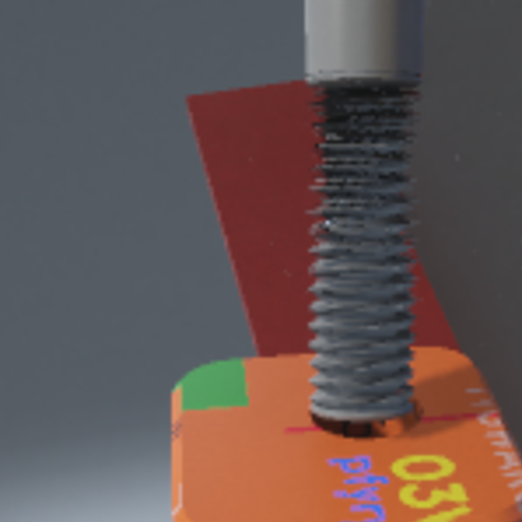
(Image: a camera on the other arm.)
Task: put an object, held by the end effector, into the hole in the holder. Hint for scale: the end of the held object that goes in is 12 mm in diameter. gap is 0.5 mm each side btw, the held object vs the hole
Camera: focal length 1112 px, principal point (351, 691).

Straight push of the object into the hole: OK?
No. Tilt the object's rear end 16° toward the viewer, pivoting on its tip. Shift the object 0.5 mm to the right and 3.7 mm away from the viewer. Then push it straight in.
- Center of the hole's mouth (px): (366, 411)
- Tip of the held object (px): (362, 411)
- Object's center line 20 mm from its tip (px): (363, 217)
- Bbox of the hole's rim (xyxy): [310, 386, 422, 439]
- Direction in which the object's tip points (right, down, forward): [0.00, 0.90, 0.43]
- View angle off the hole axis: 63°
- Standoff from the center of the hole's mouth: 1.9 mm
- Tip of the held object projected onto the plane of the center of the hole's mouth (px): (362, 427)
